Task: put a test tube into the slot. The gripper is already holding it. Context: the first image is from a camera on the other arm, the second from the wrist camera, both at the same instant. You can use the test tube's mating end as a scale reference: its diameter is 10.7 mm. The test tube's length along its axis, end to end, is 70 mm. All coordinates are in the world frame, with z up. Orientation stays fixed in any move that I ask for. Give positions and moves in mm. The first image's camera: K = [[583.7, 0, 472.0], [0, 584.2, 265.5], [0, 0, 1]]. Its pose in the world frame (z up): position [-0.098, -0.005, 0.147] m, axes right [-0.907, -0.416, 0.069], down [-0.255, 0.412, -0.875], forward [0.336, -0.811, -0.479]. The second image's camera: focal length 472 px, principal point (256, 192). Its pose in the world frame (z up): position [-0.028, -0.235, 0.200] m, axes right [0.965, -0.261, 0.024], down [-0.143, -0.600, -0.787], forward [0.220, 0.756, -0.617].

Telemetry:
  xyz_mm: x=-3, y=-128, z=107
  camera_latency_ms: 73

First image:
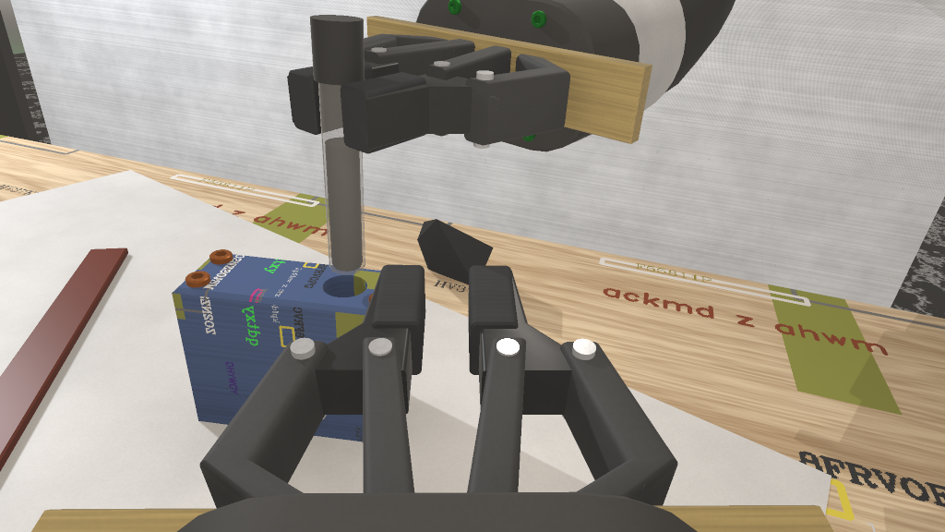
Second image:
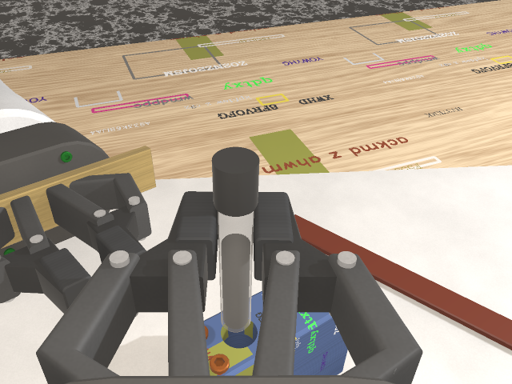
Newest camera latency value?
73 ms
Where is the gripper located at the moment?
x=-3, y=-128, z=107
